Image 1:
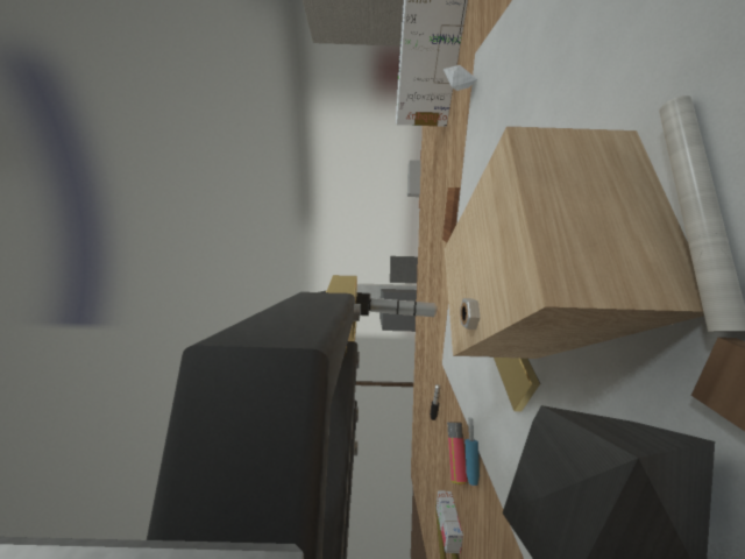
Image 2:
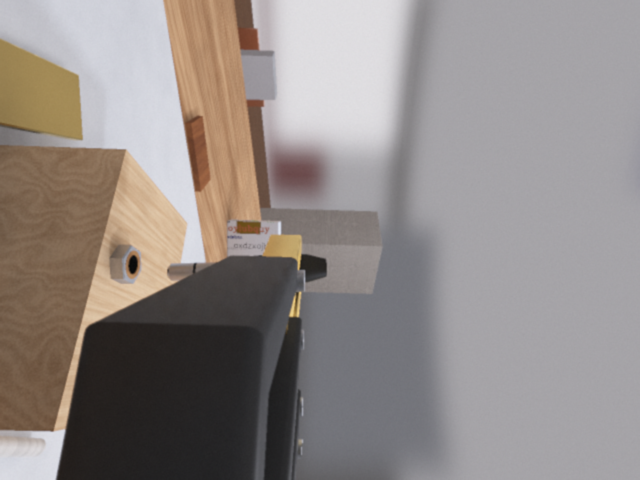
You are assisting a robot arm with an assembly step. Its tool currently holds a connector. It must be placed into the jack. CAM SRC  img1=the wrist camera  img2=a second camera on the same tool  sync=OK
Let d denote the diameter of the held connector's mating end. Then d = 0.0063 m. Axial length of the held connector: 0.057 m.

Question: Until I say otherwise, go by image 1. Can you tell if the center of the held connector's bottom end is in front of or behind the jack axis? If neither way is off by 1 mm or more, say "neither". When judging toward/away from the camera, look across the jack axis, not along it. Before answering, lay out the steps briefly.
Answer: Image 1: tip at (436, 310), jack at (464, 313)
Image 2: tip at (168, 272), jack at (133, 264)
Let g be the gap along the axis, d the offset away from image 1's camera, and s the offset downward in image 1
s ≈ -1.0 mm
In image 1 it looks 11.8 mm out along the axis: 0.95 g + 0.31 d = 11.8
In image 2 it looks 2.3 mm across the axis (down is positive): -0.84 d - 0.54 s = 2.3
Solving: g = 13.1 mm, d = -2.1 mm
Final answer: in front
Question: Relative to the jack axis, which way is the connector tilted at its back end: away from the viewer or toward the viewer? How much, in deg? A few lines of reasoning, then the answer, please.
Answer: If it were straight, the connector would be seen about 77° from end-on
It's seen about 83° from end-on
Its back end leans 83 - 77 = 6° away from the viewer, so its tip points toward the viewer
Final answer: 6 degrees away
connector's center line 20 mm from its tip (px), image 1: (391, 306)
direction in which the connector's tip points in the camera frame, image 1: [0.99, 0.07, -0.10]
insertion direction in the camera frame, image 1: [1.00, 0.03, 0.01]
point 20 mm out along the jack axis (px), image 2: (189, 266)
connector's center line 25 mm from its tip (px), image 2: (240, 270)
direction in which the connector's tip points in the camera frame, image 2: [-0.99, 0.02, -0.11]
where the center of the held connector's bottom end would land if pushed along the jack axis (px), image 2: (132, 271)
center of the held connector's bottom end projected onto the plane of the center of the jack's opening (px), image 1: (465, 311)
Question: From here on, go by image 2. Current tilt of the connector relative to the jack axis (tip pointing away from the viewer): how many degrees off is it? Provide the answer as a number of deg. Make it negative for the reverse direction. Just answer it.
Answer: -6
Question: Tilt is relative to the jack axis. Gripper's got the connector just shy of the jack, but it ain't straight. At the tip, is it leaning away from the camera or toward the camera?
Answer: Toward
